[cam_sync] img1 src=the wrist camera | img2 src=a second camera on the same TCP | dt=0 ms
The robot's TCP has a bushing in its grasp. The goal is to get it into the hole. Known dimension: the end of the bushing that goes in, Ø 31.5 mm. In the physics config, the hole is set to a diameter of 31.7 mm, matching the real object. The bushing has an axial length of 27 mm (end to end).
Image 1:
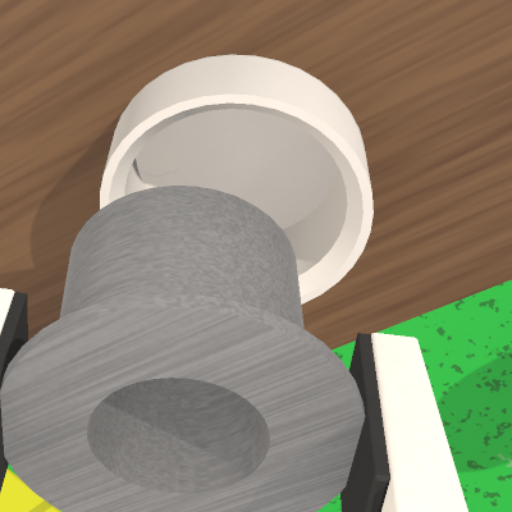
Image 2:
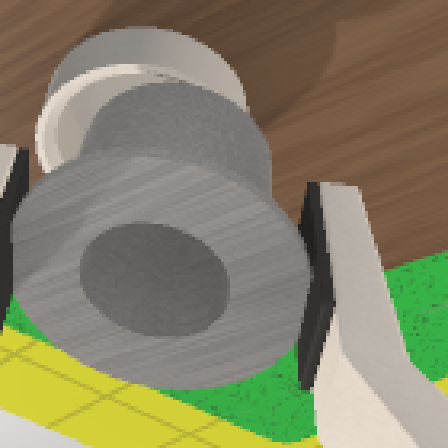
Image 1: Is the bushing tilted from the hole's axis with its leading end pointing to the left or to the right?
left
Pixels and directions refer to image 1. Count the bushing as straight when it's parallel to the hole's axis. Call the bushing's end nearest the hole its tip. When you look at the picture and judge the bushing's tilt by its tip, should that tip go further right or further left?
The tip should go further right.
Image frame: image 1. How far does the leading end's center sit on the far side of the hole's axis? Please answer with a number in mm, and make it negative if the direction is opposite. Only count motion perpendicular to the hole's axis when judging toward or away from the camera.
5.4
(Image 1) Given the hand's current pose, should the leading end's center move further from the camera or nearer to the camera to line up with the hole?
nearer
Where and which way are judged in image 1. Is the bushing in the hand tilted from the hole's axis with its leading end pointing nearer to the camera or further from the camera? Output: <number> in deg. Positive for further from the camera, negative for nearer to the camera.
-4
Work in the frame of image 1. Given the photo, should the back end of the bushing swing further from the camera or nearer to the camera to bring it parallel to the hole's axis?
nearer
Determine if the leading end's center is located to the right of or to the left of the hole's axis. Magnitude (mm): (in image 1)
6.4 mm left
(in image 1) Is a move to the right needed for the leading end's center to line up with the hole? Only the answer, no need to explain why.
yes
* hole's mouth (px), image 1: (233, 213)
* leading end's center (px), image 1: (181, 274)
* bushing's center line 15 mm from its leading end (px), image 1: (179, 358)
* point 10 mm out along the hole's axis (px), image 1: (231, 257)
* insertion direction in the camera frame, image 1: [0.14, -0.51, 0.85]
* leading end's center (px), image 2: (175, 162)
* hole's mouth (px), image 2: (140, 151)
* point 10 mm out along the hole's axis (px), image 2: (134, 191)
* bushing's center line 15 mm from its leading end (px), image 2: (164, 223)
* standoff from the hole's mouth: 8.0 mm
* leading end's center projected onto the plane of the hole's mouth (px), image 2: (178, 131)
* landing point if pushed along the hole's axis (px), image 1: (186, 239)
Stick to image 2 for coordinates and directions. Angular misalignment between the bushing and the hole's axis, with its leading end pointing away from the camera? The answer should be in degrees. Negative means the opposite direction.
4
